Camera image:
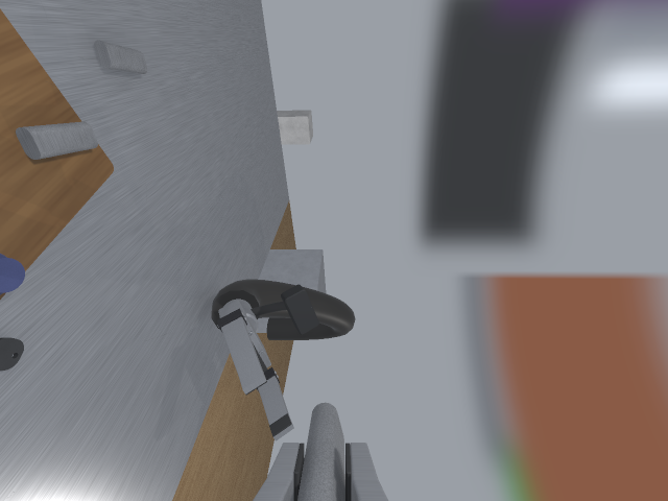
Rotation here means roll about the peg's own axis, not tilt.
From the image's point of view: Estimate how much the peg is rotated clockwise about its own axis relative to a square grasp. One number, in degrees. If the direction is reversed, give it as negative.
-15

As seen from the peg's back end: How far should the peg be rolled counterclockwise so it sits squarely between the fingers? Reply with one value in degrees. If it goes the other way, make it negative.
-15
